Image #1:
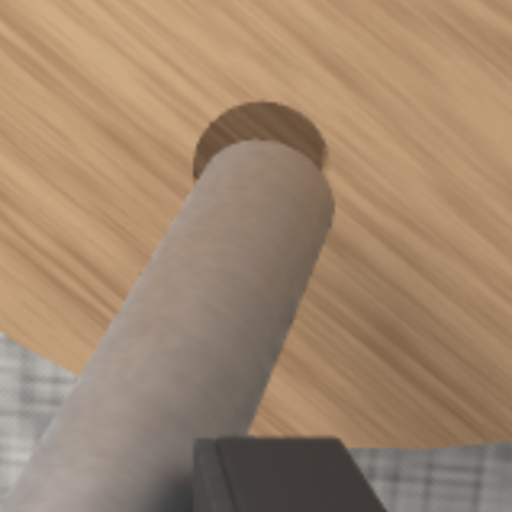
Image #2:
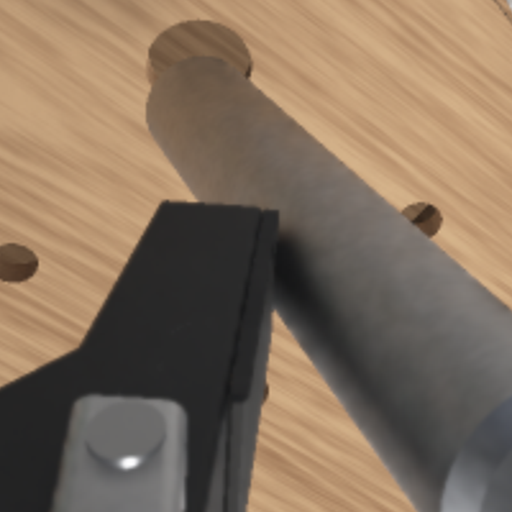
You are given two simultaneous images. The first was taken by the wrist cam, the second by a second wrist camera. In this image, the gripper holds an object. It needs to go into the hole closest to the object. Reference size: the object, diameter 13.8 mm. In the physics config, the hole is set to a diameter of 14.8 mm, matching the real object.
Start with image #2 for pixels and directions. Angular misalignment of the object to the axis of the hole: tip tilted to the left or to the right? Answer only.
left

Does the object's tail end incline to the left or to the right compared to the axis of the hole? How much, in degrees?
right, 17°

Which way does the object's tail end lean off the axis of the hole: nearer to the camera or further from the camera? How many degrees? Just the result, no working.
nearer, 15°

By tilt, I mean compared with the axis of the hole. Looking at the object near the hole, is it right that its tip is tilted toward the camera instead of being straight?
No

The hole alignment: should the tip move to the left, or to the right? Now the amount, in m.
right, 0.0001 m

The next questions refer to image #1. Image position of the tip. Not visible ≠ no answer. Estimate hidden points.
[269, 192]

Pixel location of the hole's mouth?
[260, 166]

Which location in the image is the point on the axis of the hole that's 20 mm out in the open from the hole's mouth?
[278, 224]

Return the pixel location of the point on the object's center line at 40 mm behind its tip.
[146, 439]

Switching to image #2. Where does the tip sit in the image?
[194, 103]

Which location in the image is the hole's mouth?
[199, 66]

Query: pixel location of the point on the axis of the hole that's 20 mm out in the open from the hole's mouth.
[191, 147]

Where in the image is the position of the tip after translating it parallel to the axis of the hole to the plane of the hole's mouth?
[198, 66]

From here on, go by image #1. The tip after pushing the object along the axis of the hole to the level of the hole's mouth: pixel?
[261, 166]
